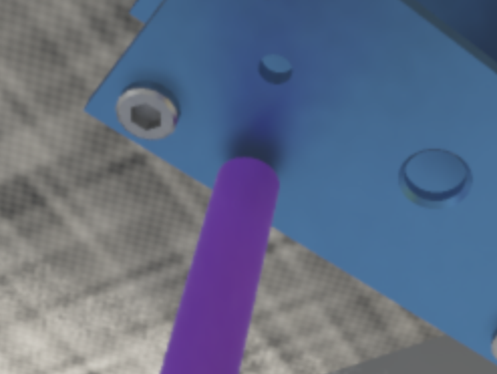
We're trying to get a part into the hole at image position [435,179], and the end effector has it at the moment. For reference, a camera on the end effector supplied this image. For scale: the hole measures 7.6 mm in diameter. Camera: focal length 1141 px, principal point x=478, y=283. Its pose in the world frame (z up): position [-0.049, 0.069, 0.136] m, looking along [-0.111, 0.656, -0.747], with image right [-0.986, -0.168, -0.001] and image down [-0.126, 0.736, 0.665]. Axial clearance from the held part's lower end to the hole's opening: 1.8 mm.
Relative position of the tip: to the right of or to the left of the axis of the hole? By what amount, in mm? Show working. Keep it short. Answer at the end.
Tip at x=249, y=178, hole at x=435, y=179
Gap along the axis ≈ 1.8 mm
Pushed straight in, it lands at x=251, y=169
Its miss has a component of 183.1 px left
Scale that way ≈ 8.44 px/mm
Offset = 183.1 / 8.44 = 21.7 mm
=> 21.7 mm left
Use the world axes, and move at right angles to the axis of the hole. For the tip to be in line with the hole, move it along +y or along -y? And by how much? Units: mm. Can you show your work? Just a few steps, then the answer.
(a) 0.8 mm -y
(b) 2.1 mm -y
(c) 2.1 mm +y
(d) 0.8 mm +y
Move right ≈ 21.7 mm, along [-1.00, 0.03, 0.00]
Move to the far side ≈ -2.8 mm, along [0.03, 1.00, 0.00]
y: 21.7 × 0.03 + -2.8 × 1.0 = -2.1 mm
=> b
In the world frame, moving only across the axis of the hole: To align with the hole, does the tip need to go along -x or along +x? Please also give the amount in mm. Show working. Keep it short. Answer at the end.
Move right ≈ 21.7 mm, along [-1.00, 0.03, 0.00]
Move to the far side ≈ -2.8 mm, along [0.03, 1.00, 0.00]
x: 21.7 × -1.0 + -2.8 × 0.03 = -21.8 mm
=> 21.8 mm -x
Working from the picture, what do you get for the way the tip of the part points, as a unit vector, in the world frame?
[0.00, 0.00, -1.00]
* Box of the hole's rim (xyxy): [403, 153, 466, 204]
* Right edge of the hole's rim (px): x=466, y=184
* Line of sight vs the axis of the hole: 37°
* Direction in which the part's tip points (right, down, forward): [0.00, -0.67, 0.75]
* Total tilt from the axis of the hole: 0°
